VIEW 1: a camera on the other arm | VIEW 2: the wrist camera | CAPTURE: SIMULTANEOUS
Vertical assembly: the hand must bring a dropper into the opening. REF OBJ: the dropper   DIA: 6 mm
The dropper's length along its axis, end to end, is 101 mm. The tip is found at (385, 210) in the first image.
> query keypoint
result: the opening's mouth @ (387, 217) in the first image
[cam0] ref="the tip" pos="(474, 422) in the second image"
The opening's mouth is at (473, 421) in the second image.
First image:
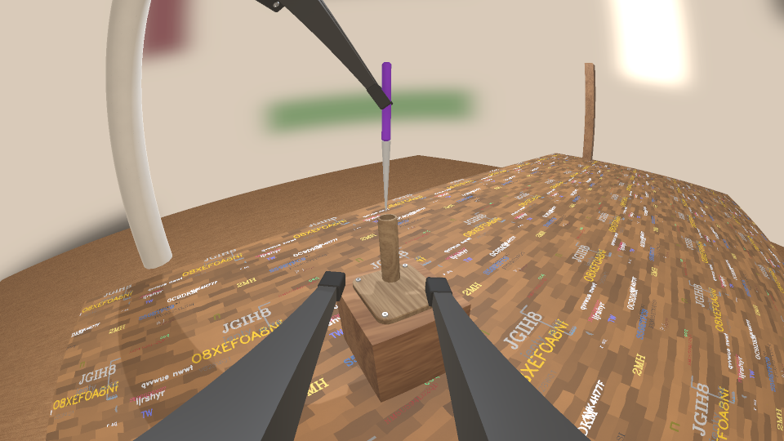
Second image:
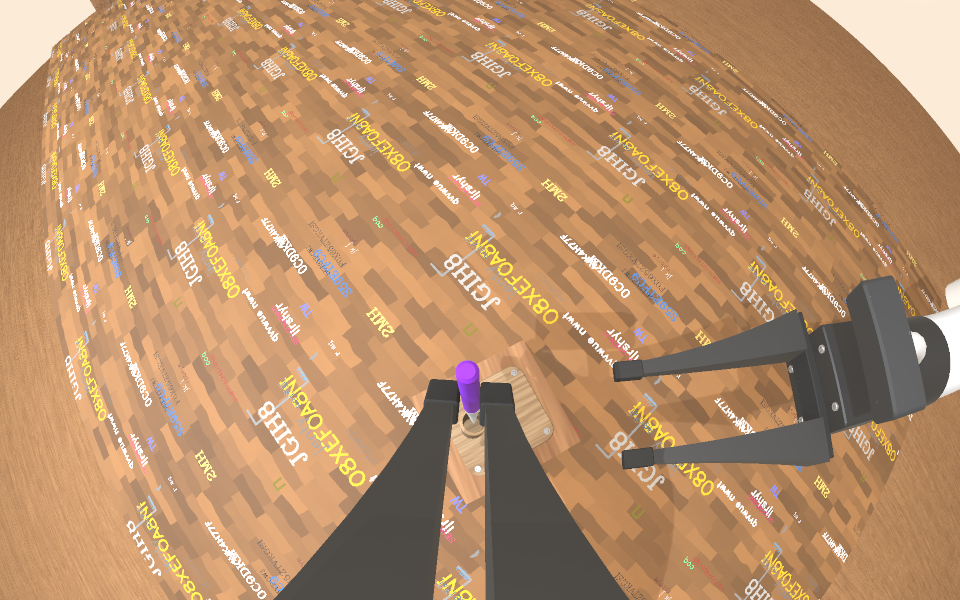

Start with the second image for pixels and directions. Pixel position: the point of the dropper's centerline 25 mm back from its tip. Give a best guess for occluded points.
(473, 414)
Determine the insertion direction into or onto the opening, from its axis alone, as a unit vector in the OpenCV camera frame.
[-0.03, 0.35, 0.94]
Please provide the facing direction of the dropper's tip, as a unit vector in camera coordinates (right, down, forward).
[0.00, 0.40, 0.92]
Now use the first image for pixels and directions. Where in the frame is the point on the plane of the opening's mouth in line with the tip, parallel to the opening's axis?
(386, 217)
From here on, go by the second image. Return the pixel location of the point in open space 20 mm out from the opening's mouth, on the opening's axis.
(474, 418)
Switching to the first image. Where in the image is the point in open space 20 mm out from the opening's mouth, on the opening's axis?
(385, 189)
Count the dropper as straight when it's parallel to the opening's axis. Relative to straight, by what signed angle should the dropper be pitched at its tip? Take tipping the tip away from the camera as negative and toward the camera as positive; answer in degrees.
-2°
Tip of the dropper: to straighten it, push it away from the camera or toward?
Away
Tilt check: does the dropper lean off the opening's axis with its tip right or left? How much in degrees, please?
left, 3°
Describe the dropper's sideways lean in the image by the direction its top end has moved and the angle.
Right, 3°
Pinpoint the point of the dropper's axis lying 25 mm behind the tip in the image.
(386, 175)
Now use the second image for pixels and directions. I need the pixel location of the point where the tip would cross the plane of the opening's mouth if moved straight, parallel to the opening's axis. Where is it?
(473, 422)
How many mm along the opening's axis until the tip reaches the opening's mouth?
5 mm
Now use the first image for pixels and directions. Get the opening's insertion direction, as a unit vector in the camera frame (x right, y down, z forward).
[0.05, 0.93, 0.37]
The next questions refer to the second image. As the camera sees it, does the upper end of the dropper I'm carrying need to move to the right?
Yes
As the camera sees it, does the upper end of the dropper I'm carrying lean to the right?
No
